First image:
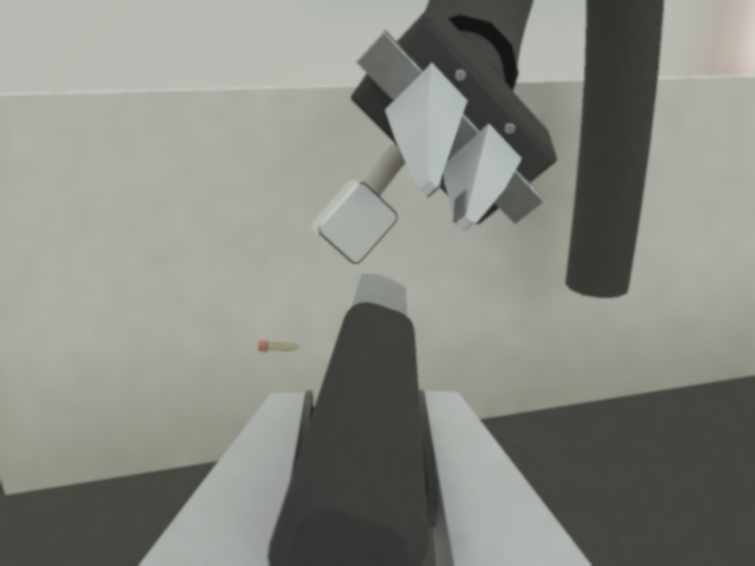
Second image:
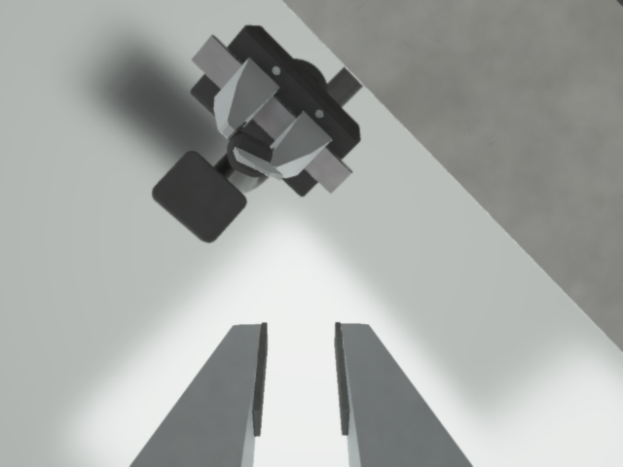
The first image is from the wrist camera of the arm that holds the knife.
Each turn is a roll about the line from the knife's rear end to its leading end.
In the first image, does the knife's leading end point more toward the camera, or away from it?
Away

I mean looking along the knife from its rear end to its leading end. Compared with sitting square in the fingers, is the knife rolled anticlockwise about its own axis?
No

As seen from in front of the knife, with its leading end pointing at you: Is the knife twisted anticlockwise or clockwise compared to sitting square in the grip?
Anticlockwise
